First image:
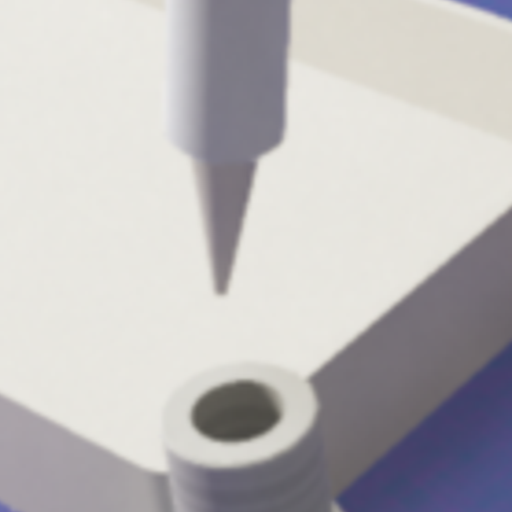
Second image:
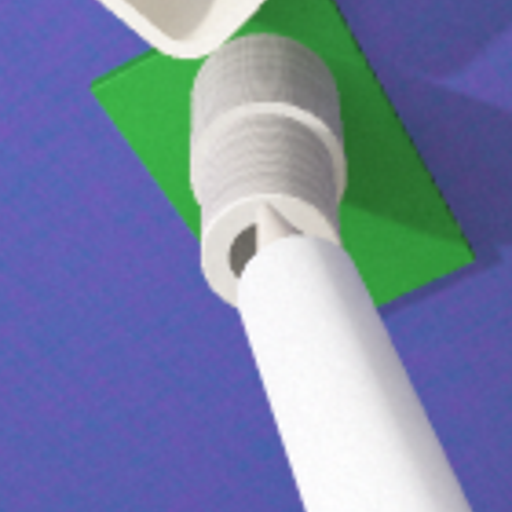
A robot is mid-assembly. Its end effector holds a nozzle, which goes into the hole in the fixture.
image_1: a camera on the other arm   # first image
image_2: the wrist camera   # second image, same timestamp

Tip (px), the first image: (220, 292)
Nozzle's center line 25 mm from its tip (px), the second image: (299, 293)

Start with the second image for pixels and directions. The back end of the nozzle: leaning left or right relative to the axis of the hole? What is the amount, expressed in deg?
9 deg right

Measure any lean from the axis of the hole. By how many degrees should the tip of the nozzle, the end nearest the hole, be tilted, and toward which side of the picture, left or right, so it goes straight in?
9° to the right
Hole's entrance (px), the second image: (271, 258)
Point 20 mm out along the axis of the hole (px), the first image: (218, 294)
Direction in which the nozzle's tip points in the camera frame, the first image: [-0.03, 0.85, 0.53]

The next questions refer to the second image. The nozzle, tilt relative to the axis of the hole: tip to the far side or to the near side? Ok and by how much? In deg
6 deg to the far side
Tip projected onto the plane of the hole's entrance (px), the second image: (264, 174)

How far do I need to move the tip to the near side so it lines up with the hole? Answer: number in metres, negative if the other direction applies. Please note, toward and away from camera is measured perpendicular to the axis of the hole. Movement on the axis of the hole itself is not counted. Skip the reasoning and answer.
-0.0141

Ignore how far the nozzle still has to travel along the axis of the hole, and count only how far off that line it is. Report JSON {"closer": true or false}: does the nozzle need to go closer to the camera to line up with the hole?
{"closer": false}
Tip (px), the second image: (265, 209)
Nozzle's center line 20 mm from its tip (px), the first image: (224, 164)
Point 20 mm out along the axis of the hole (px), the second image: (274, 335)
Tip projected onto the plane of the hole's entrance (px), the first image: (229, 345)
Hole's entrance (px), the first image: (237, 411)
